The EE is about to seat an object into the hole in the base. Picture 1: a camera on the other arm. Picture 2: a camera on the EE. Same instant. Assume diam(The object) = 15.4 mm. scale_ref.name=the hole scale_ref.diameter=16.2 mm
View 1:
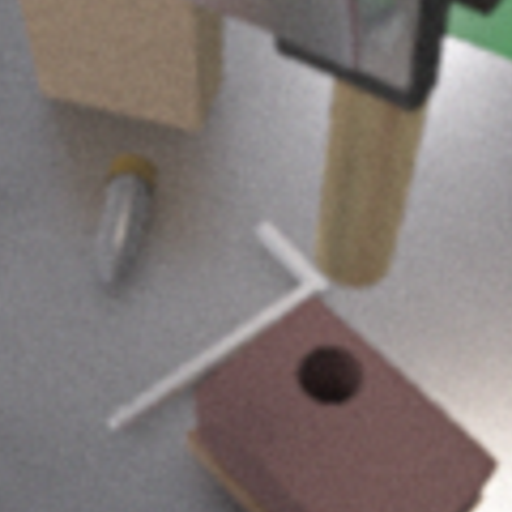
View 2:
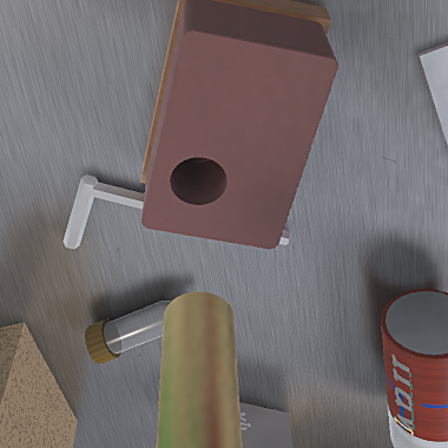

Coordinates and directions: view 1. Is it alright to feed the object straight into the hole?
Yes. It's lined up and straight, so push it straight in.

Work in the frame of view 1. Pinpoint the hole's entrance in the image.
[330, 375]

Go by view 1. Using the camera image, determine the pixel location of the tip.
[353, 254]

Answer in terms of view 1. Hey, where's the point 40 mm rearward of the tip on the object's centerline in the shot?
[377, 116]

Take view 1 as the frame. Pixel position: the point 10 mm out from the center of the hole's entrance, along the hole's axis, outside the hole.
[334, 356]

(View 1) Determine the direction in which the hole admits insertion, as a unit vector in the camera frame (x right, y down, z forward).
[0.02, 0.51, 0.86]

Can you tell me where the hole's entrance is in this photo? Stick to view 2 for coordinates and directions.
[198, 181]

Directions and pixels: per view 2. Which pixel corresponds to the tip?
[198, 318]

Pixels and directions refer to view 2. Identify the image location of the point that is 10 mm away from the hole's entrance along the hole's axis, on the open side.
[198, 202]

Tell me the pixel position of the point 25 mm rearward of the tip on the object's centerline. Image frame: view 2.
[199, 417]

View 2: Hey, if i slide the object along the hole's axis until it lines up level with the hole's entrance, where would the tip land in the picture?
[198, 181]

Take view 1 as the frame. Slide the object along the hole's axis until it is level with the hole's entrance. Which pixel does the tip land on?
[330, 375]

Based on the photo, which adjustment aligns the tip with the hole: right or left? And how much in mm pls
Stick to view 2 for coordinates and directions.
0.0 mm

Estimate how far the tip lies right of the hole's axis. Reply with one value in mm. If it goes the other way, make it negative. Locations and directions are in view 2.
0.0
